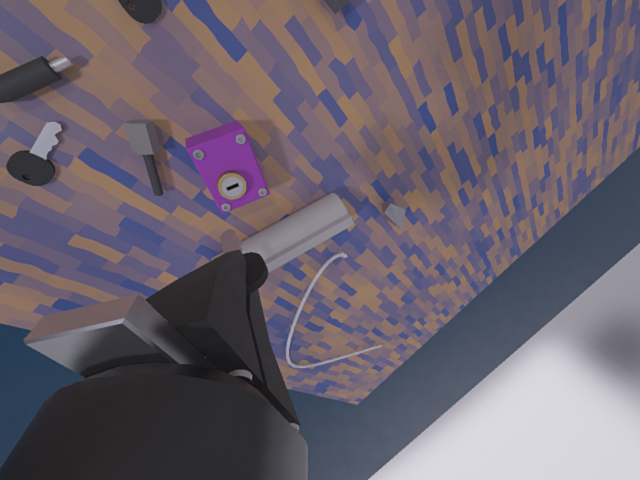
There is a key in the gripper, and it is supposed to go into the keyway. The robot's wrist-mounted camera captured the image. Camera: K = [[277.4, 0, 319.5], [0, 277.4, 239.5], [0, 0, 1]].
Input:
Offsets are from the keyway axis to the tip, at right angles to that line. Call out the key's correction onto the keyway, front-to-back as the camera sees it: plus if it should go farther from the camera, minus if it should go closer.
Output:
+6 mm
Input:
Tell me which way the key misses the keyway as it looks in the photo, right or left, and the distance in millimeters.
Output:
Left, 11 millimeters
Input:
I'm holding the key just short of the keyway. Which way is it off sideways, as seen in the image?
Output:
Left.
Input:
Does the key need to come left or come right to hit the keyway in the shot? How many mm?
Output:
Right, 11 mm
